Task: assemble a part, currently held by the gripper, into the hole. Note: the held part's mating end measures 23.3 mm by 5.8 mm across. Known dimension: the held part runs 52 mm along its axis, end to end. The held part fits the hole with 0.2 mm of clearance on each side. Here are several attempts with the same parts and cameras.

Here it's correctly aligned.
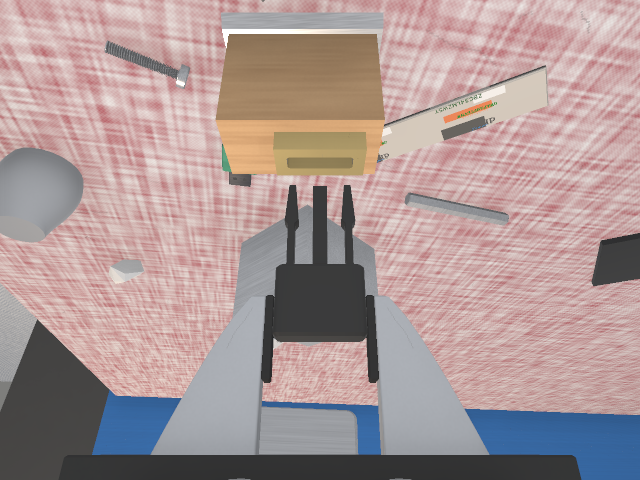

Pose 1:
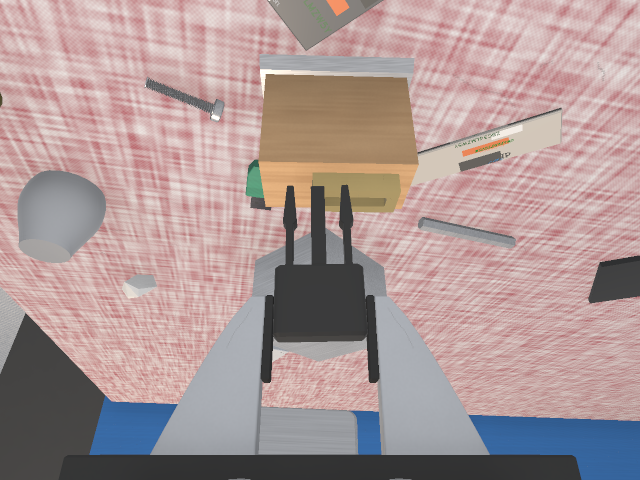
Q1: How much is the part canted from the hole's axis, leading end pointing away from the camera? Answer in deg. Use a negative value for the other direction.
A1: 0.1

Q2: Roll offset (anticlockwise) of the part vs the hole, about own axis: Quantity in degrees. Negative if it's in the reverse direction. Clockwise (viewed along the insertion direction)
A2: 1.9

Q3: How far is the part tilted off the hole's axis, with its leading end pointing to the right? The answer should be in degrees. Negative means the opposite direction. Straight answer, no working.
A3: -1.0
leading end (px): [317, 189]
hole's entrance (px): [354, 201]
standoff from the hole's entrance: 3.3 mm

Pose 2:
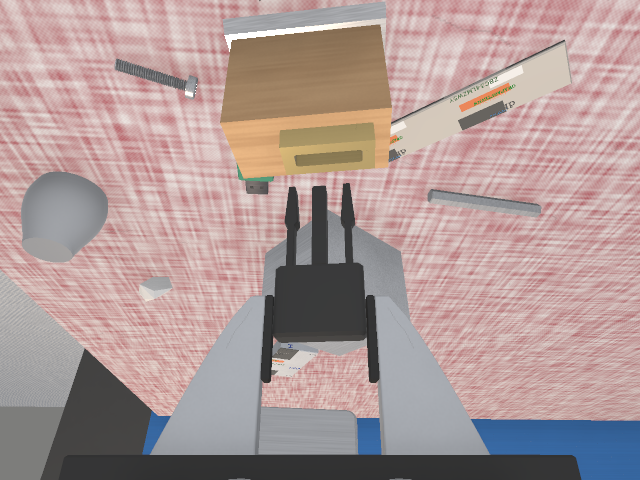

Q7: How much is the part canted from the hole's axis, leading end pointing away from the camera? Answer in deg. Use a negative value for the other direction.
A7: -2.1

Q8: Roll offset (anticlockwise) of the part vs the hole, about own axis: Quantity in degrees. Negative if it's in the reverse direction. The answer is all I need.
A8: 0.7

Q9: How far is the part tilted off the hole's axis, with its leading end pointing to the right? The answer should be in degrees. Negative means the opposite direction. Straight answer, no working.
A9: 1.0
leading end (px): [320, 189]
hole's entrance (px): [328, 158]
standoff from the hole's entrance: 10.1 mm

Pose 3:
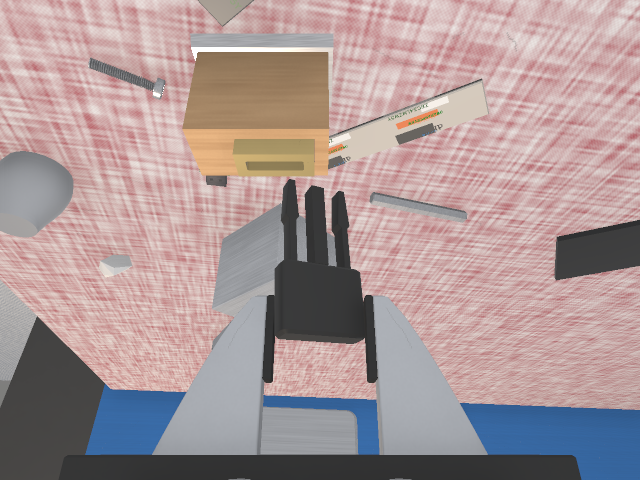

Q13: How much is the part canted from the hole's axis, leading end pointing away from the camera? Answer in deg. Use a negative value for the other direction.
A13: 0.3

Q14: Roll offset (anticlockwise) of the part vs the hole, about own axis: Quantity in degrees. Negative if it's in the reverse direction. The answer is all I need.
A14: -26.0

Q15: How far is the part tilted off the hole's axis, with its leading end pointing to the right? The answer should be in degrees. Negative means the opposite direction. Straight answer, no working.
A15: -2.8
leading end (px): [314, 189]
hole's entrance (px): [275, 166]
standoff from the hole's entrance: 23.9 mm

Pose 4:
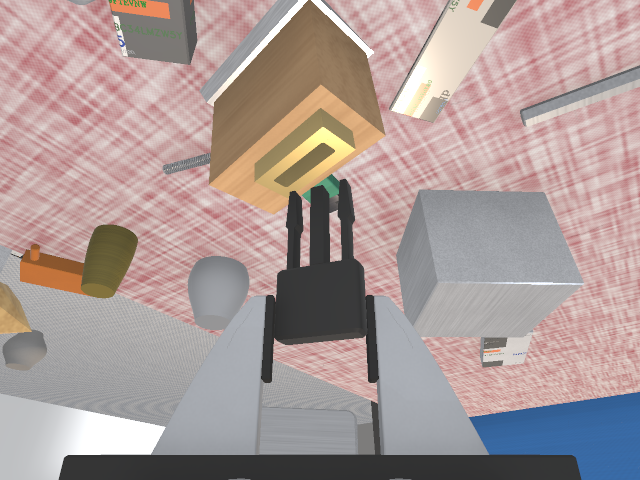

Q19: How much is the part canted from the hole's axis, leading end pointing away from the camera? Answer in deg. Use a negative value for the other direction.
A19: -3.7

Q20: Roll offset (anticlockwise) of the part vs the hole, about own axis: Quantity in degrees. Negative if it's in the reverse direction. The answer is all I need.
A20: -22.2

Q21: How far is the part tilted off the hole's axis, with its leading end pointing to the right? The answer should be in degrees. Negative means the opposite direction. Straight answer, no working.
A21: 5.2
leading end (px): [319, 189]
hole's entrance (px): [303, 166]
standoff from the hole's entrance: 1.4 mm

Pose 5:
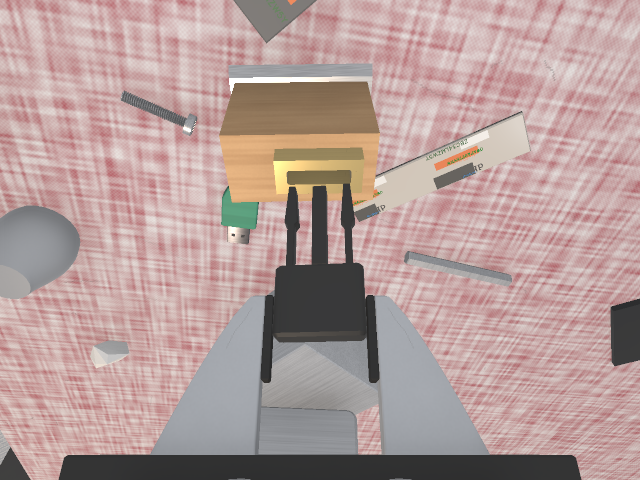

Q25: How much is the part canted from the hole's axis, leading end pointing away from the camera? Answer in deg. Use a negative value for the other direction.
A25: -18.6

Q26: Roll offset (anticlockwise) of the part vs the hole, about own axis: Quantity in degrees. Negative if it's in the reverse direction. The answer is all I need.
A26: 5.7

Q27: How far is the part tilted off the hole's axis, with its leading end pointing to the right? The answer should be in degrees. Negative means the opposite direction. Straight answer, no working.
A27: 1.7
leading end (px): [319, 189]
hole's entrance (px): [319, 177]
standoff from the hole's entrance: 9.8 mm

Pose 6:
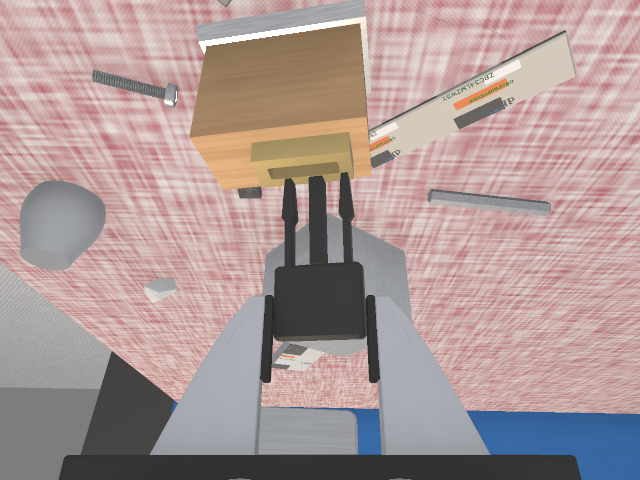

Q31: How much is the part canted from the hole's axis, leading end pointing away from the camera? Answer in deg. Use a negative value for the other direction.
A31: -10.3

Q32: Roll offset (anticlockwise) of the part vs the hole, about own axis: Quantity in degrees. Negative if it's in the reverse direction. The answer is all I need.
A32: 2.4

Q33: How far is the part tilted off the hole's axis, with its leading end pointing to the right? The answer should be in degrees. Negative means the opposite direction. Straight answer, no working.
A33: -1.4
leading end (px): [317, 179]
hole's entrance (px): [303, 170]
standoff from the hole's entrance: 2.8 mm

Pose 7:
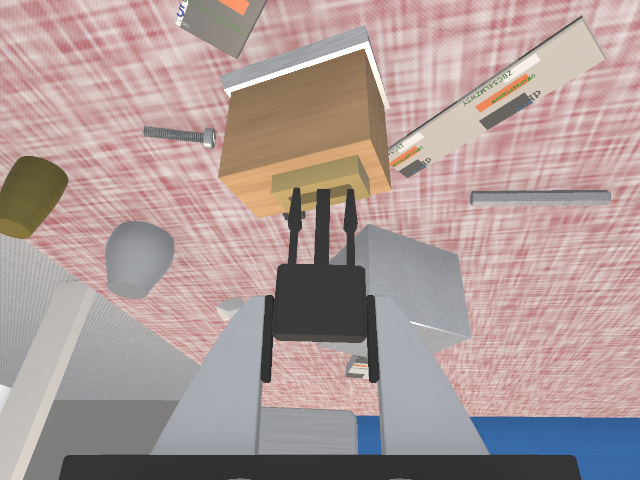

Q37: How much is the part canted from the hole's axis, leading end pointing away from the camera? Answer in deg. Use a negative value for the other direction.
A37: 2.0

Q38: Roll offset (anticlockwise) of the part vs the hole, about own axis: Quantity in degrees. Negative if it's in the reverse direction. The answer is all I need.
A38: -21.5

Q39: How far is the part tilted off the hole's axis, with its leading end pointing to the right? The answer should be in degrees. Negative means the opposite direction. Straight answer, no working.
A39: 1.1
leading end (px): [323, 193]
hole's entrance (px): [320, 195]
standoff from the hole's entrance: 0.4 mm
